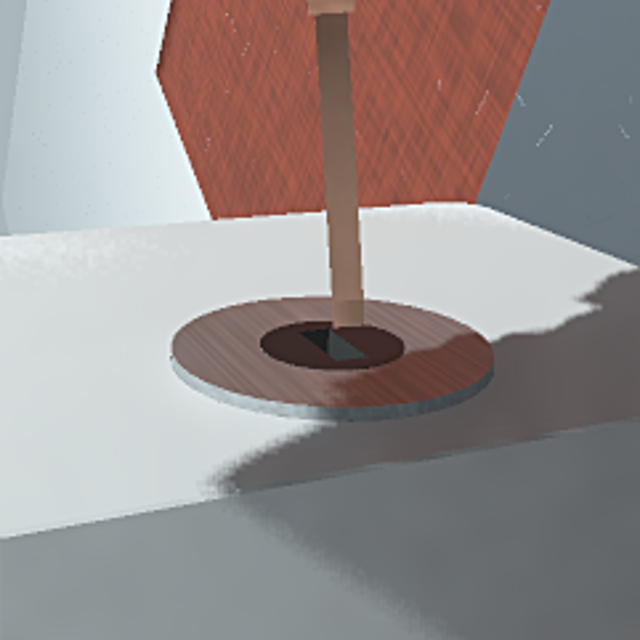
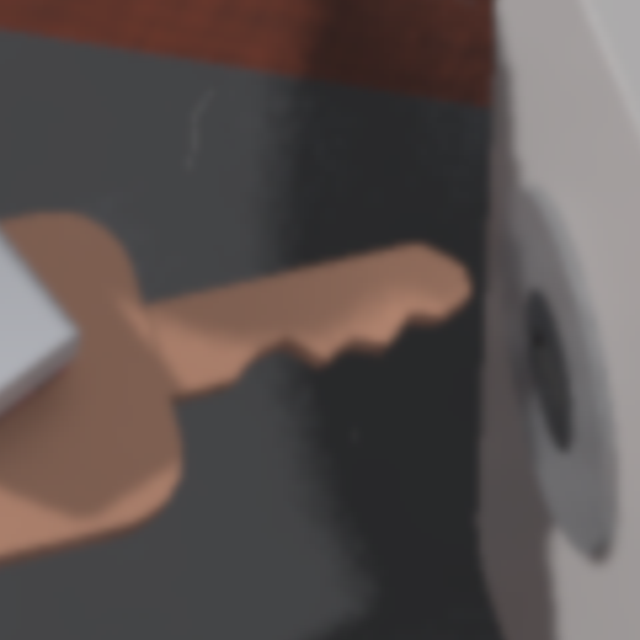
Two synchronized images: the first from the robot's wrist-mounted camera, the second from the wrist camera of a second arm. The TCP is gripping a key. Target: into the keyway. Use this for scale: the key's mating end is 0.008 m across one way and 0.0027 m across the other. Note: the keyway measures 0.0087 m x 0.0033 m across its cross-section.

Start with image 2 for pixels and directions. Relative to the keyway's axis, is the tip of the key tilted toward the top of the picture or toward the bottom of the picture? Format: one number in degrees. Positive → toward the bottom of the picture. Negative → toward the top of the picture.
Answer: -2
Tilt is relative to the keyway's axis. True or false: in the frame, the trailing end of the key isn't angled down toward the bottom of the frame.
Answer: False
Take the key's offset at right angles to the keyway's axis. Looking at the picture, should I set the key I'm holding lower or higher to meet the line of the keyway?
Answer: lower
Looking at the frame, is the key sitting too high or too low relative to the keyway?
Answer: Too high
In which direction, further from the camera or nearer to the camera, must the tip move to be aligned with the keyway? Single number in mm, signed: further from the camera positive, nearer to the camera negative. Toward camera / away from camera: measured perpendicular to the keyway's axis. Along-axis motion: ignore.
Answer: -4
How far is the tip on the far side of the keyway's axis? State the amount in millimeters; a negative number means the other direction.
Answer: 4
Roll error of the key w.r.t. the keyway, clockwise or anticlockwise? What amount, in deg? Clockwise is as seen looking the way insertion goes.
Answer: Clockwise, 25°
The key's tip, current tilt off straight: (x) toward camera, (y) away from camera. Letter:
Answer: y
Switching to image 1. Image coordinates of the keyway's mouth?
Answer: (332, 344)
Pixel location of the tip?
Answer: (348, 323)
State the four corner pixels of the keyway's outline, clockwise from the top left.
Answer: (298, 332), (328, 328), (368, 357), (336, 361)
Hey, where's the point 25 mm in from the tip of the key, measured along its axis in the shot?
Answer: (332, 40)
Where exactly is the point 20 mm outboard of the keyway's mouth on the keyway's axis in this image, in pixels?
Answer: (338, 140)
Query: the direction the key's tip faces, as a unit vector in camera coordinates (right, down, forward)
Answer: [0.06, 1.00, 0.06]
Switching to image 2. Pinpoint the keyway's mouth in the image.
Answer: (549, 370)
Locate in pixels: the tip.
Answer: (463, 285)
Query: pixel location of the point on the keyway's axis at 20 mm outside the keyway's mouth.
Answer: (316, 416)
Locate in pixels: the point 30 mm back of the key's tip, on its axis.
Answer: (120, 364)
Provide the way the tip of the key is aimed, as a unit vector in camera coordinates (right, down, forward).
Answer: [0.92, -0.17, 0.36]
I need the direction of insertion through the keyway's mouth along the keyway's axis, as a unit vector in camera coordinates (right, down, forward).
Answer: [0.95, -0.15, 0.26]
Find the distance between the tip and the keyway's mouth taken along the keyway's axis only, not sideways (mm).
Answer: 5 mm
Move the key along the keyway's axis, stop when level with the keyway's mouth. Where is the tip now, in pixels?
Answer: (522, 274)
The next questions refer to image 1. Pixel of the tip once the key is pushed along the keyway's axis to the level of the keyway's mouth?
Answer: (346, 379)
